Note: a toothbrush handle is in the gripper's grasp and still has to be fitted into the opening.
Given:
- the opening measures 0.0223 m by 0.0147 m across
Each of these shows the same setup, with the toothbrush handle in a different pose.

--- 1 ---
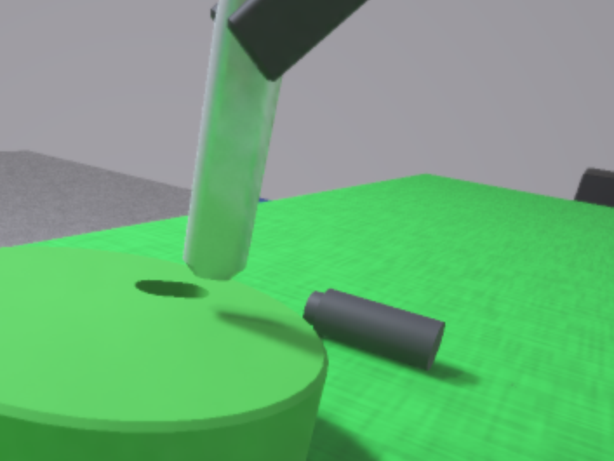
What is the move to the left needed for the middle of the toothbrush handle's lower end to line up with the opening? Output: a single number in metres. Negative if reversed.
0.0105

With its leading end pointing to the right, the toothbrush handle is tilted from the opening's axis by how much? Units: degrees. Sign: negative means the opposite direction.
1

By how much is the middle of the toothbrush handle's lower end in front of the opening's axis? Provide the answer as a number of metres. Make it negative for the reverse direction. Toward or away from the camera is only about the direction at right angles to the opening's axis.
0.0124

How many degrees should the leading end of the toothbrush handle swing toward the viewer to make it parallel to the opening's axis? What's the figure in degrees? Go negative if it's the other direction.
11
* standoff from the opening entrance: 0.0095 m

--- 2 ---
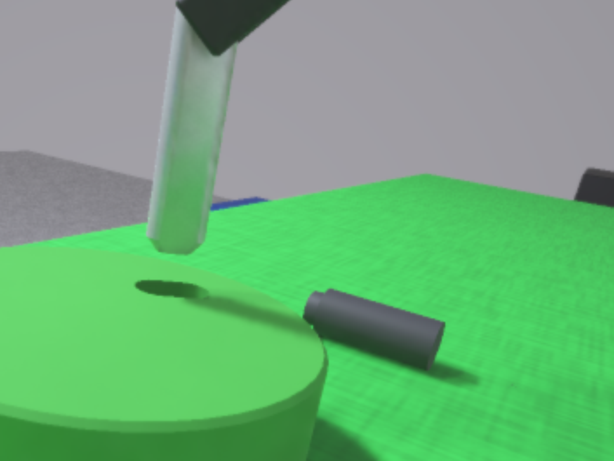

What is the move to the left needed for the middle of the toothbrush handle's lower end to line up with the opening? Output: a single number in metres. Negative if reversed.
-0.0012

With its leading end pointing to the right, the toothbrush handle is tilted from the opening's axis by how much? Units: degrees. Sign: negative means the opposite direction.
0

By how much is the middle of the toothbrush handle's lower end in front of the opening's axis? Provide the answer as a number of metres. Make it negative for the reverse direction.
0.0015

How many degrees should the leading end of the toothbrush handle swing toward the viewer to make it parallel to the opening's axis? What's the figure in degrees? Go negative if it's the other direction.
0
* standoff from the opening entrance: 0.0115 m

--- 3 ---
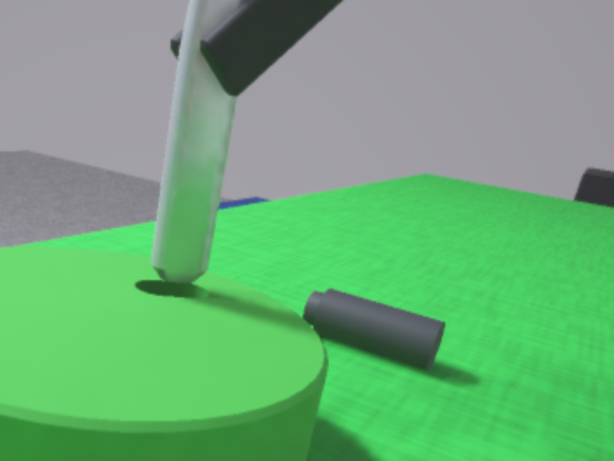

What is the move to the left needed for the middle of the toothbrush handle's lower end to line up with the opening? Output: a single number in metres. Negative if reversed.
0.0011

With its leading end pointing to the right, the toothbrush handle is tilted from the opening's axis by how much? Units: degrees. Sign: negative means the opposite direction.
0

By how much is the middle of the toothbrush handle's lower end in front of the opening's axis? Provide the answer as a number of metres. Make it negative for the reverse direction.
-0.0002

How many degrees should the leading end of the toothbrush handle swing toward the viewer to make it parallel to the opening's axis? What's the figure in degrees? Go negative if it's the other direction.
0
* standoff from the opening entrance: 0.0030 m

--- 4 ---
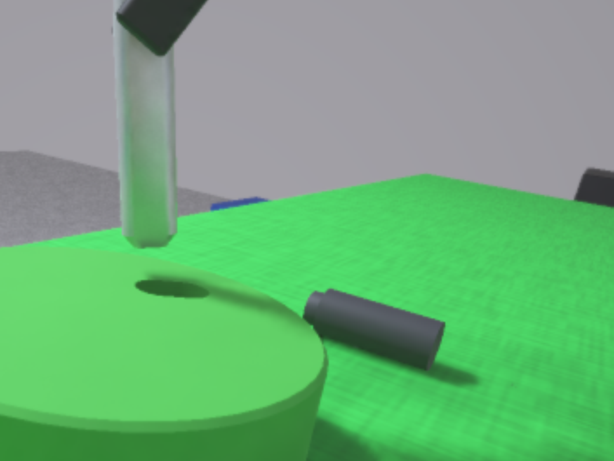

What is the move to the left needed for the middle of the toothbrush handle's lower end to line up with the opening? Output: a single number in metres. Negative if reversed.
-0.0083

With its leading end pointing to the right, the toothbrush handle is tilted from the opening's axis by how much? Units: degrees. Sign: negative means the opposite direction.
9

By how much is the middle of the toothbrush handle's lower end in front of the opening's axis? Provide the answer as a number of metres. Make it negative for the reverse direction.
-0.0113

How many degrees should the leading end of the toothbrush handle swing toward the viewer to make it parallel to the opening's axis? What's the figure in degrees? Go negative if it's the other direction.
-4
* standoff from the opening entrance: 0.0088 m
